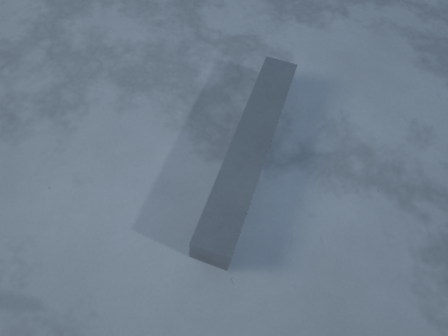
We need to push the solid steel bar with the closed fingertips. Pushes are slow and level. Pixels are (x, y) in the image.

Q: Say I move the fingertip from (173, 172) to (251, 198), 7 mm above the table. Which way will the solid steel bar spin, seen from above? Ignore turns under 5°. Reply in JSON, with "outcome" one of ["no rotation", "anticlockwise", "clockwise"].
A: {"outcome": "anticlockwise"}
